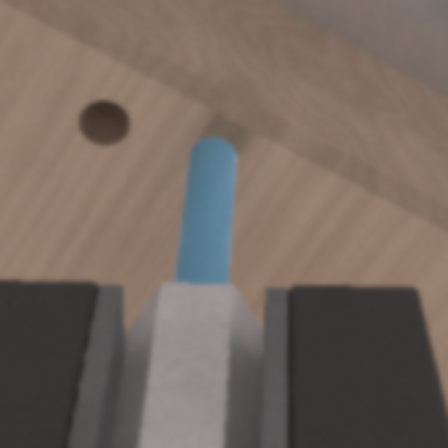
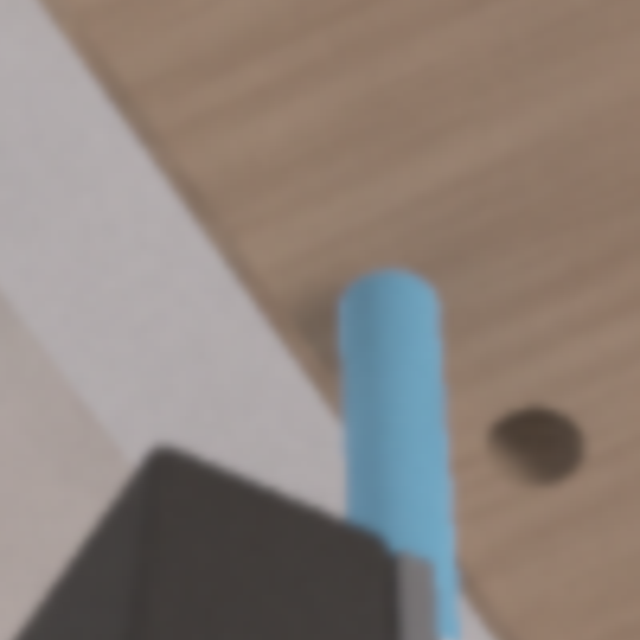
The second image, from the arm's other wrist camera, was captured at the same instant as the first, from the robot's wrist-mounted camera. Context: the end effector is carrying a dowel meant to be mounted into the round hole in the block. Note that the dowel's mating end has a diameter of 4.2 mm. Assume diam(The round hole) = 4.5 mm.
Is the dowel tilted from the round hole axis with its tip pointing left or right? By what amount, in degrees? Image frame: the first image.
Right, 2°
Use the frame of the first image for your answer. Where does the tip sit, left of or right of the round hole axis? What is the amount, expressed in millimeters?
Right, 10 mm
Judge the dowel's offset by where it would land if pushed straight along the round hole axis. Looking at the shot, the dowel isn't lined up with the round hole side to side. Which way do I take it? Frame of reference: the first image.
Left
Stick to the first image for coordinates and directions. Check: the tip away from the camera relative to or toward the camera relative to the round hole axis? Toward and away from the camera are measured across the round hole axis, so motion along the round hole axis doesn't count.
Away
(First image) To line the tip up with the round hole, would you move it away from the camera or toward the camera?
Toward
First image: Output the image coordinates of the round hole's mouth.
[104, 123]
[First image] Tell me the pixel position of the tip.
[212, 158]
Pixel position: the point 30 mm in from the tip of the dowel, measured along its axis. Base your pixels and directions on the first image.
[192, 379]
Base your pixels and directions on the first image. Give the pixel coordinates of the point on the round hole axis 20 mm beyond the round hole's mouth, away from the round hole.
[84, 255]
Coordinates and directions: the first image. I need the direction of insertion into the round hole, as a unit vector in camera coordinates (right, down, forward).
[-0.07, -0.44, 0.89]
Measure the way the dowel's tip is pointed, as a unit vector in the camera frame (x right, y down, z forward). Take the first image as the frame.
[-0.04, -0.44, 0.89]
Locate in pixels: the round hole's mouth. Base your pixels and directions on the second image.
[534, 447]
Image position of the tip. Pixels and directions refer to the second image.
[388, 309]
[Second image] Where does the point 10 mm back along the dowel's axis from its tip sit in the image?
[396, 464]
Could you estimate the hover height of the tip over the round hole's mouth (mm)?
0 mm
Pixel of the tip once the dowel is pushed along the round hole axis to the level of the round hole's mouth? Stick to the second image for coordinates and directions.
[388, 306]
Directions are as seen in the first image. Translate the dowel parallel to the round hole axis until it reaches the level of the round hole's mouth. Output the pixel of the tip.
[213, 156]
